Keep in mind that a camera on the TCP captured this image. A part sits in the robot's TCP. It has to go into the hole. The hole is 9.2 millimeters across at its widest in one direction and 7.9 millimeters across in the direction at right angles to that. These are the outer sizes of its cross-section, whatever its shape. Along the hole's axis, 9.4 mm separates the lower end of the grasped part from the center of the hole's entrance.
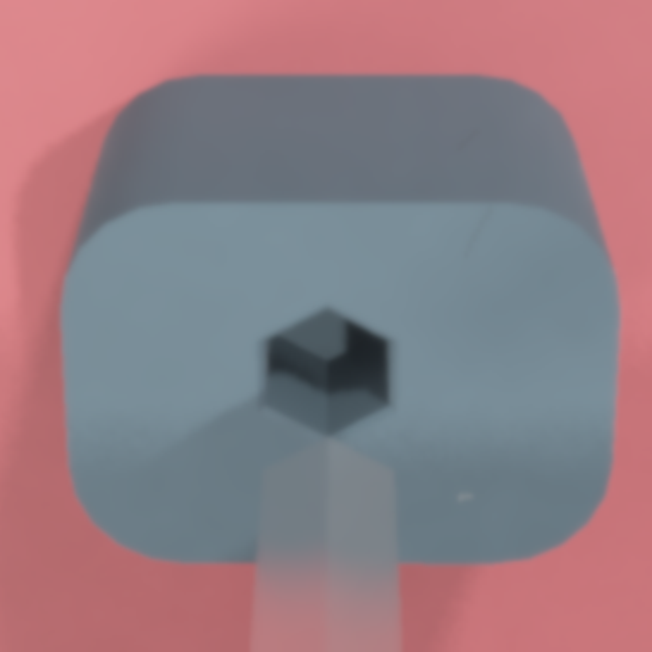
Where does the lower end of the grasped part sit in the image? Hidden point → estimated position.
[328, 498]

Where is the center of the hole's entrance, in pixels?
[327, 376]

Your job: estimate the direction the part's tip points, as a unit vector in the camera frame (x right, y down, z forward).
[0.01, -0.33, 0.94]

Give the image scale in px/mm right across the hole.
15.9

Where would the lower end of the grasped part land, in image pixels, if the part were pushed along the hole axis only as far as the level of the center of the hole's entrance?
[328, 416]

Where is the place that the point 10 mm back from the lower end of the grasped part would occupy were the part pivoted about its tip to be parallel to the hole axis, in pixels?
[328, 599]

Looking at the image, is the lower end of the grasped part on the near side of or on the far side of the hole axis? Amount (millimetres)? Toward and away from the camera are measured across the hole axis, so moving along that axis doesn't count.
2.8 mm to the far side

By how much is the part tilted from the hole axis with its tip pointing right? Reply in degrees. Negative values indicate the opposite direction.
0.4

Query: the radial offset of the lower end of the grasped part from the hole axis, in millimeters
2.8

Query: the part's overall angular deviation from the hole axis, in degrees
0.4
